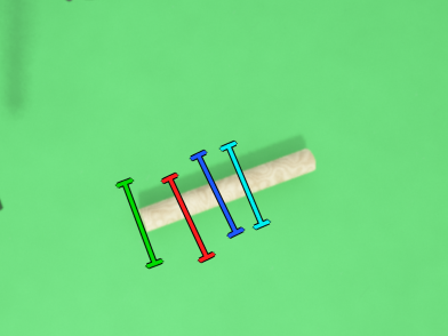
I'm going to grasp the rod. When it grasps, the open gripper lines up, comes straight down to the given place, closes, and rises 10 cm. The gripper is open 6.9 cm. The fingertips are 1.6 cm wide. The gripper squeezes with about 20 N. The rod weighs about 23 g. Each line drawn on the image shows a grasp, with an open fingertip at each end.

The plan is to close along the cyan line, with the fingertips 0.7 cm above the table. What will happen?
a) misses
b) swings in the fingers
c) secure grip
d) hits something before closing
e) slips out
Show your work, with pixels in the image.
Open fingertips: [228, 146] and [261, 224]
Way in: clear.
The fingers overlap it by 1.1 cm from their tips.
Width at the pads: 1.8 cm
Once gripped, the pads press on it head-on.
Weight: about 23 g
Center of mass: [227, 189], 1.5 cm horizontally from the middle of where it's gripped
The pads can hold that.
Answer: c
